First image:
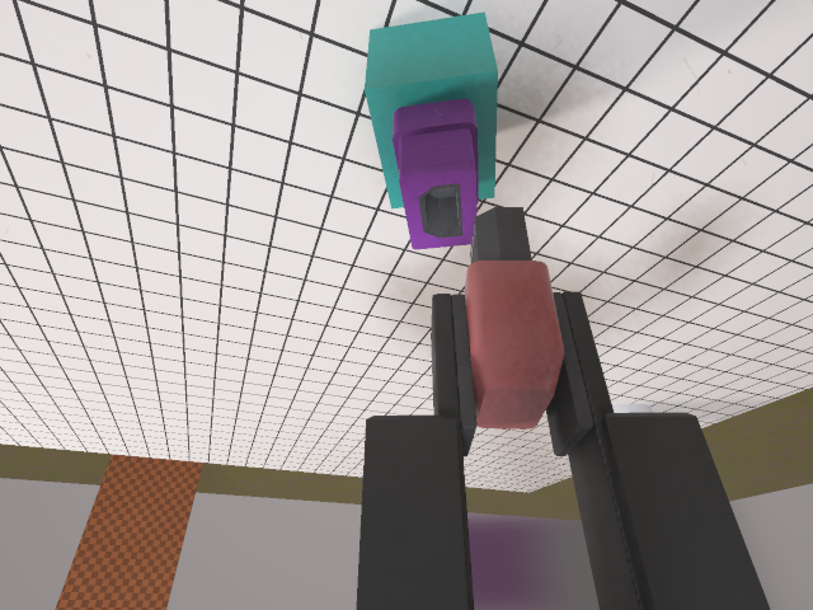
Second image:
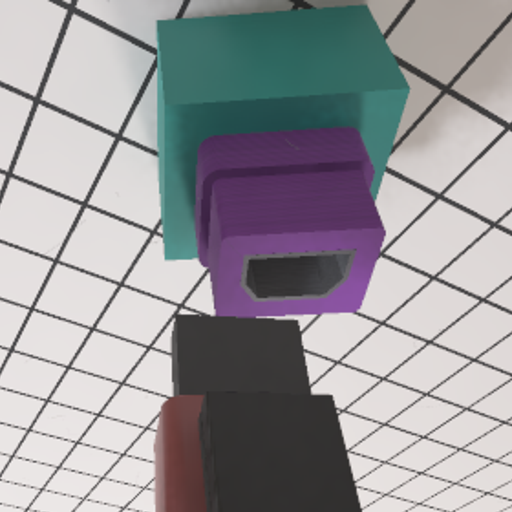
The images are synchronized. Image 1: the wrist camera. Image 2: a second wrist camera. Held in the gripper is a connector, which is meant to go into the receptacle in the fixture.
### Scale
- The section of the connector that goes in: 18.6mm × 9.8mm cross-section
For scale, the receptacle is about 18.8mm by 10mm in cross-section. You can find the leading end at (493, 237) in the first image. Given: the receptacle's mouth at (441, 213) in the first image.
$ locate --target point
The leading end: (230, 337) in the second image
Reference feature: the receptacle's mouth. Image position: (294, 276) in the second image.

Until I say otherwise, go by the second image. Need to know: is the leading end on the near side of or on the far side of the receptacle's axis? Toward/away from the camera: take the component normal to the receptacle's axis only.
near side
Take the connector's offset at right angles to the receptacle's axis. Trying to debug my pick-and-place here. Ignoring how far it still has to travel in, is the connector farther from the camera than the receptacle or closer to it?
Closer
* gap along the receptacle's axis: 26 mm
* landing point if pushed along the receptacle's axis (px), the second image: (214, 230)
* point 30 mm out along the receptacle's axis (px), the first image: (446, 296)
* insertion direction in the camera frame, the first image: [0.00, -0.82, 0.57]
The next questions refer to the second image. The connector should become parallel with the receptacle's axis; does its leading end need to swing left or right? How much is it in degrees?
left, 2°
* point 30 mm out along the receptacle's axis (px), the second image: (324, 398)
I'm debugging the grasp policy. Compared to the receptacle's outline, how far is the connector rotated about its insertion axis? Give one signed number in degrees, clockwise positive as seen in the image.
7°
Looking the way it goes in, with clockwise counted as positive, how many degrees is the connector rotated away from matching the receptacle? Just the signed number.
+7
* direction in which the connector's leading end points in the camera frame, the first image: [0.04, -0.81, 0.59]
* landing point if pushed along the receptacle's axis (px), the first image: (482, 163)
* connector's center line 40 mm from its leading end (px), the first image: (511, 401)
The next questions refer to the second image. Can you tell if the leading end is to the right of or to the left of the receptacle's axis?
left
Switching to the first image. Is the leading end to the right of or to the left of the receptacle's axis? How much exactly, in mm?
right, 13 mm
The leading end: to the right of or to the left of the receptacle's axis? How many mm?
right, 13 mm
